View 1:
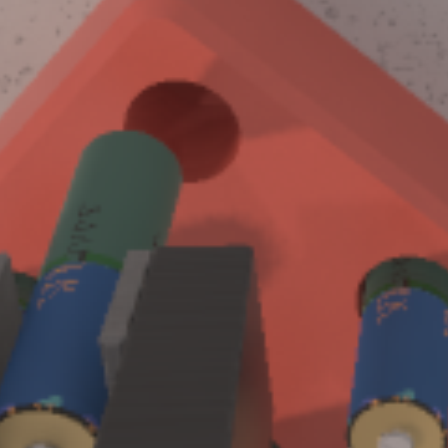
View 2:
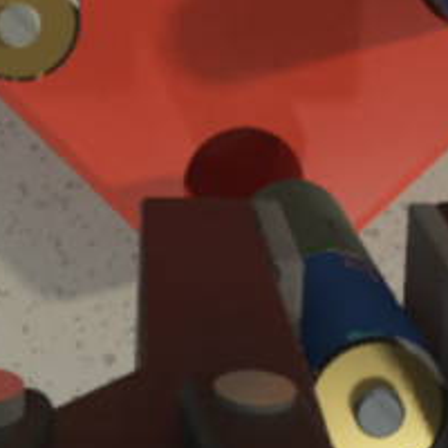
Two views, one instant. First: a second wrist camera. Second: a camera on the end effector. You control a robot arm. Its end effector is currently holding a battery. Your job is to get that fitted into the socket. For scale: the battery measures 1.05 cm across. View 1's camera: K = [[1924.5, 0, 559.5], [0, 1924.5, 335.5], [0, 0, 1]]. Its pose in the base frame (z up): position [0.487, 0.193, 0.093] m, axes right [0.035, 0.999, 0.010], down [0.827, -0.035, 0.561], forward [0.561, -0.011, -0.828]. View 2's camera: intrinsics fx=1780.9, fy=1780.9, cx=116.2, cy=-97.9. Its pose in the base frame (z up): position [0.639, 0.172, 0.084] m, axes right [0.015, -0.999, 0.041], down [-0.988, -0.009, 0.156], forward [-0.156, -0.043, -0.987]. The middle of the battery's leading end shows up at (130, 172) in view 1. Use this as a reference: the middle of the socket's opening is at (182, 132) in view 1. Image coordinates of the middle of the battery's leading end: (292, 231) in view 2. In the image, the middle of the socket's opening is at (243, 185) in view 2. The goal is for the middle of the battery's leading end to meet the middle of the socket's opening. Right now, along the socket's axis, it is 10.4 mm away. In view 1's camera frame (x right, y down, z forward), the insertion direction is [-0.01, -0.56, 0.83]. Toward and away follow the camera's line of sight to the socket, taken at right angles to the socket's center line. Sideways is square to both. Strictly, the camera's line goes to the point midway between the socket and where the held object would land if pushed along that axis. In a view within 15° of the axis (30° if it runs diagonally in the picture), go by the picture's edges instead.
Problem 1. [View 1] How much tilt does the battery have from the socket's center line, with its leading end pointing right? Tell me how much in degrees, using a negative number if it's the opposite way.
-1
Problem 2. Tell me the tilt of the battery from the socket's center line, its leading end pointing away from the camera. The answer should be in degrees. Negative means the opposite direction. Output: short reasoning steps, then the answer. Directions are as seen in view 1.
If it were straight, the battery would be seen about 31° from end-on
It's seen about 34° from end-on
Its back end leans 34 - 31 = 3° farther from the camera, so its leading end points closer to the camera
Answer: -3
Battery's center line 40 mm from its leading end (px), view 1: (54, 424)
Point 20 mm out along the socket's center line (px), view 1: (151, 228)
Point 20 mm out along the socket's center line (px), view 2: (268, 255)
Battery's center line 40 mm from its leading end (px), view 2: (366, 387)
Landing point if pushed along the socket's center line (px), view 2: (277, 196)
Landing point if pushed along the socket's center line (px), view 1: (148, 123)
